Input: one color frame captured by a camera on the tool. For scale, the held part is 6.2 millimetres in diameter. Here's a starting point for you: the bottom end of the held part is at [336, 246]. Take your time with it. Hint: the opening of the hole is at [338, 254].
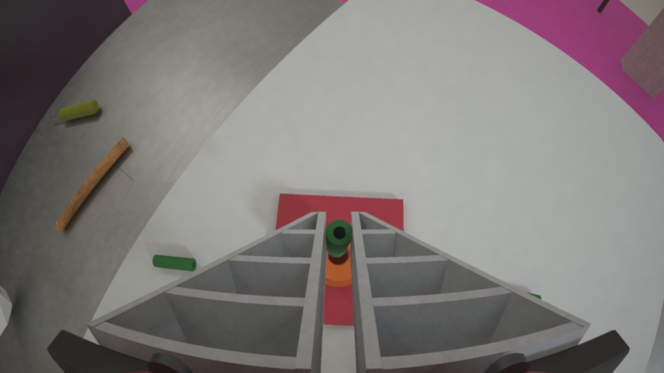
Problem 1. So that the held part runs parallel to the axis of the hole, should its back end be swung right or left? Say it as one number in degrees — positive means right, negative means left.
-2.1

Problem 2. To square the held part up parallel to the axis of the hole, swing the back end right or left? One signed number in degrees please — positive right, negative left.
-2.1

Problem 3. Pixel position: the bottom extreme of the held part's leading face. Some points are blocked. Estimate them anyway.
[336, 257]

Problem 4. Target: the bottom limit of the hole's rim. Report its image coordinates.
[338, 264]

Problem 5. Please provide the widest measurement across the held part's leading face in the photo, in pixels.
21

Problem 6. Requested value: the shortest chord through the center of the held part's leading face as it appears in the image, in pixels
20

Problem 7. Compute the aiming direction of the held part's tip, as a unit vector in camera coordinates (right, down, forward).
[-0.04, 0.35, 0.94]

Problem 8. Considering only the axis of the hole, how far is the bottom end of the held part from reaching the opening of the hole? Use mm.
Can't tell exactly from nearly end-on: about 17 to 29 mm. A look from the side would settle it.

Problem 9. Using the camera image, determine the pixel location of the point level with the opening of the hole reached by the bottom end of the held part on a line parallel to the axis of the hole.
[336, 255]

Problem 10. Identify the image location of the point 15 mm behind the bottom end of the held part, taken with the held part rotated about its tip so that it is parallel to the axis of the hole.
[336, 237]

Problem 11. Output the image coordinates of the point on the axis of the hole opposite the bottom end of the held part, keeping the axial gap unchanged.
[338, 245]
